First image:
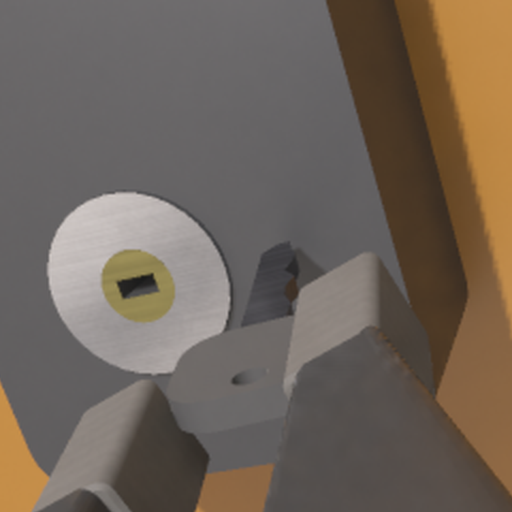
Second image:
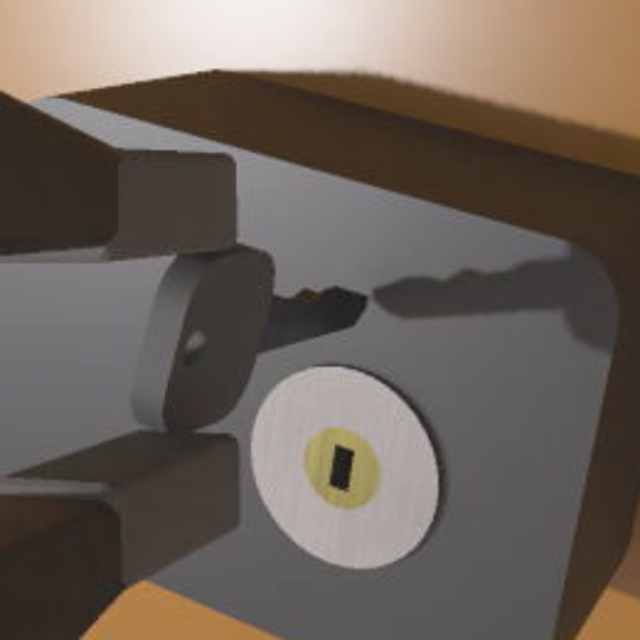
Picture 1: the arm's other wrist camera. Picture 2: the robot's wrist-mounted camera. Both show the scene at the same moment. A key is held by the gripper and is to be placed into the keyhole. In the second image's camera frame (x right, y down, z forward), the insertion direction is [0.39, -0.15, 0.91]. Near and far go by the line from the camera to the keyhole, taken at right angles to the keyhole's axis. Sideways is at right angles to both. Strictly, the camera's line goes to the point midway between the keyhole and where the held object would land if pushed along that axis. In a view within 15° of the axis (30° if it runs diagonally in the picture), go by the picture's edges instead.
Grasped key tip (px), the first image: (286, 251)
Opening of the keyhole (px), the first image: (137, 286)
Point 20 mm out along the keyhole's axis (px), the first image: (81, 335)
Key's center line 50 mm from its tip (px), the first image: (252, 400)
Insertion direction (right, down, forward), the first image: [0.20, -0.38, 0.90]
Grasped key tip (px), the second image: (358, 300)
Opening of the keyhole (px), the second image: (341, 468)
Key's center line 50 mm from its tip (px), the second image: (167, 345)
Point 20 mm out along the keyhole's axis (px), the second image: (267, 527)
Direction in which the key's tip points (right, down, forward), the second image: [0.30, 0.03, 0.95]
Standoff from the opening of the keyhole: 1.4 mm
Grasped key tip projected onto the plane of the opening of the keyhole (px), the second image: (363, 297)
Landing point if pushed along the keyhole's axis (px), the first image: (288, 248)

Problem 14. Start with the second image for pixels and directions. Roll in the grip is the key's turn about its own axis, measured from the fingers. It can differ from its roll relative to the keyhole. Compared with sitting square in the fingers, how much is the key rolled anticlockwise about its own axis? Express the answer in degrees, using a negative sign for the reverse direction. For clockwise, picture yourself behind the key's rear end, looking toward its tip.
-16

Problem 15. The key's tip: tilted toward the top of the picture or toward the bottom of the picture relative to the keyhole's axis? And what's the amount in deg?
Down, 5°

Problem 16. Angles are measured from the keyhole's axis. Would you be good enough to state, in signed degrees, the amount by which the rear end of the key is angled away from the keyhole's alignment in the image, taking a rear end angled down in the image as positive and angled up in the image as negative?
-5°

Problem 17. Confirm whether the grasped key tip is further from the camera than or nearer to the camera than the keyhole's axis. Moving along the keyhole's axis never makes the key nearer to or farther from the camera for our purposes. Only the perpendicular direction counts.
Nearer

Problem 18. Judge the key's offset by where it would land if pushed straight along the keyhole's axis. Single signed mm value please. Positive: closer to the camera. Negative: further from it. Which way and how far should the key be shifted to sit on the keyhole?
-18.4

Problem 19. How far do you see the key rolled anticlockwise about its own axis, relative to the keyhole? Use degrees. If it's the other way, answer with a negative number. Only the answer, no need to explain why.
-1

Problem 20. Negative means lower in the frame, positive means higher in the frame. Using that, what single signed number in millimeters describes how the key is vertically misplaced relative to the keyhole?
+17.7 mm

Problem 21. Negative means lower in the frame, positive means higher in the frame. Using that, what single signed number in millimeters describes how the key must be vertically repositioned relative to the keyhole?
-17.7 mm

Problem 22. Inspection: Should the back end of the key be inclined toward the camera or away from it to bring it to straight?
The back end should be inclined 10° away from the camera.

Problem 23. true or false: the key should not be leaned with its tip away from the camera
true
